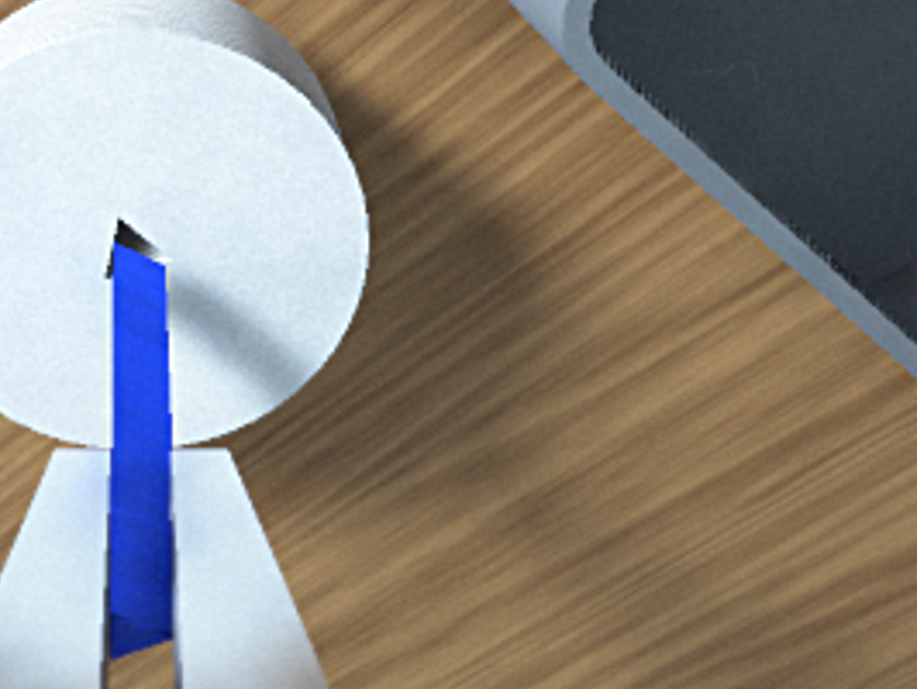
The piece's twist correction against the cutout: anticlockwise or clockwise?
The twist correction is clockwise.
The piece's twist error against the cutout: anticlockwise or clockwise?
The twist error is anticlockwise.
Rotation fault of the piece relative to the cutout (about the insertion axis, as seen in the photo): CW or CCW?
CCW
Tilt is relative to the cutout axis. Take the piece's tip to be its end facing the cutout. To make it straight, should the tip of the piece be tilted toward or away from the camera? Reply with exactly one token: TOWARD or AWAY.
AWAY
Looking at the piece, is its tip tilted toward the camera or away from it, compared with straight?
toward
